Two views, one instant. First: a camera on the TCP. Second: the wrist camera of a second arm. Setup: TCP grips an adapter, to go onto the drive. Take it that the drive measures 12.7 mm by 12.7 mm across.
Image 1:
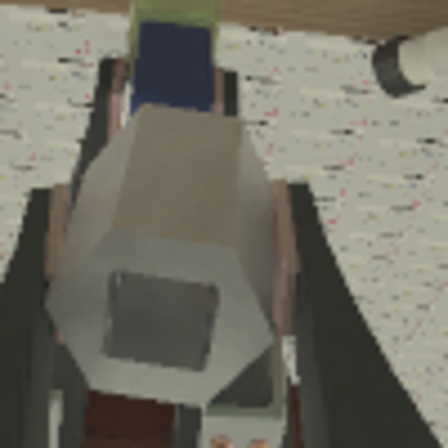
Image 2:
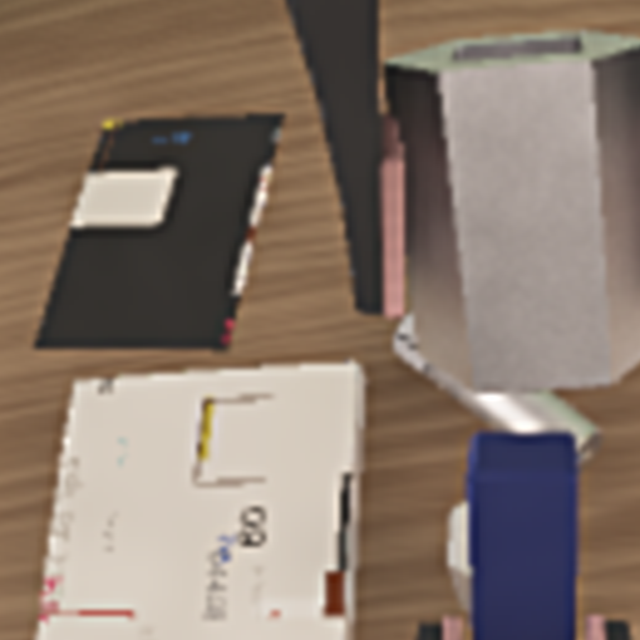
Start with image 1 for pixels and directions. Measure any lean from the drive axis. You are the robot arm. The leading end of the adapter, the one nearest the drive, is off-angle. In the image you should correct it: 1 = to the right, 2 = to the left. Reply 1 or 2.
2
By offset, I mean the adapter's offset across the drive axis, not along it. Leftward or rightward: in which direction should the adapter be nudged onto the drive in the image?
Leftward
